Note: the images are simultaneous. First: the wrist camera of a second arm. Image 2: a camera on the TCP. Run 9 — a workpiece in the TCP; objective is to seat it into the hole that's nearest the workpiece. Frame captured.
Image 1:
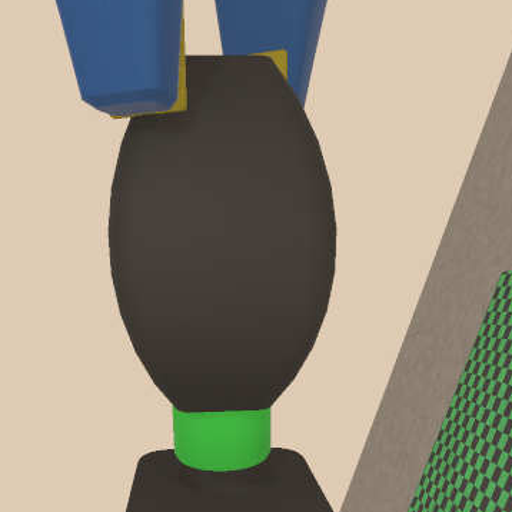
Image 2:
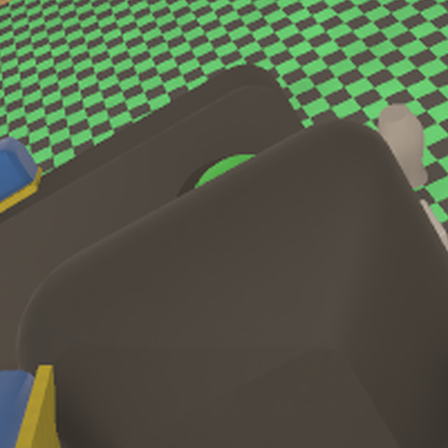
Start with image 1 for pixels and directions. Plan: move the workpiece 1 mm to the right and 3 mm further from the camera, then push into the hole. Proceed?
Not yet. That move goes the wrong way. Tilt the workpiece's back end 3.4° further from the camera, pivoting on its tip. Shift the workpiece 1 mm to the right and 3 mm nearer to the camera. Then slide it straight in.
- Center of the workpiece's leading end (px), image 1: (222, 452)
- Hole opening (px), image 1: (226, 474)
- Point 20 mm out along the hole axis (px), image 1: (226, 364)
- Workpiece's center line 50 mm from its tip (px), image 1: (216, 156)
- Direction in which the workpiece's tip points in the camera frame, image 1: [0.01, 0.95, 0.31]
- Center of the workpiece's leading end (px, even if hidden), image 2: (249, 209)
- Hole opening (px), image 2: (233, 213)
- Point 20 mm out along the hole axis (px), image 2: (243, 267)
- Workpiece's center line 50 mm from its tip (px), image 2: (257, 394)
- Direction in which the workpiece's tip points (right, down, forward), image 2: [-0.01, -0.23, 0.97]
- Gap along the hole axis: 3 mm
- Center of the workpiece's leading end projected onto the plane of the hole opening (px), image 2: (247, 202)
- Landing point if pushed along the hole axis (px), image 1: (222, 469)
